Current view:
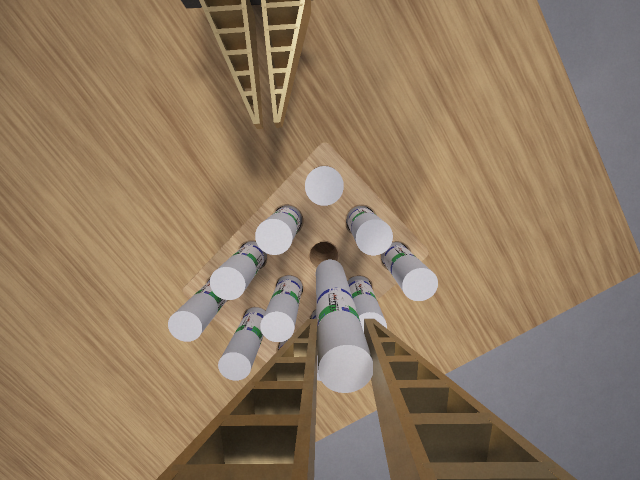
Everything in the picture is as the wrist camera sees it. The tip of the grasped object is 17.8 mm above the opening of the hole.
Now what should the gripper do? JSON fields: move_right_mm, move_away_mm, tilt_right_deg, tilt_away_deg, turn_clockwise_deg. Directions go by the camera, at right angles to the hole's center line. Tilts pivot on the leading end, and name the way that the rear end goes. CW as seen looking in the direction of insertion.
{"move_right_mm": -4.6, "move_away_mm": -8.9, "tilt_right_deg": -2, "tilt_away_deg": 0, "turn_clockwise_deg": 0}
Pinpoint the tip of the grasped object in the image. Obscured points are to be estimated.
(329, 272)
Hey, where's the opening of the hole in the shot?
(323, 256)
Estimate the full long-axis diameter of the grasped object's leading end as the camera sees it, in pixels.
25 px
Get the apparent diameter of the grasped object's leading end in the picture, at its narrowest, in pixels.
24 px
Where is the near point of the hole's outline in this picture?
(323, 242)
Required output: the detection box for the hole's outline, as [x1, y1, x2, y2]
[309, 242, 338, 269]
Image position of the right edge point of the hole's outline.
(338, 255)
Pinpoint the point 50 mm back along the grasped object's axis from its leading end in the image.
(334, 299)
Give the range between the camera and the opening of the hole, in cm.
24.1 cm
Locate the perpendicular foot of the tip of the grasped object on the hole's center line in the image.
(323, 262)
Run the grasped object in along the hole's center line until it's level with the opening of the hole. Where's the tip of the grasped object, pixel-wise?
(329, 265)
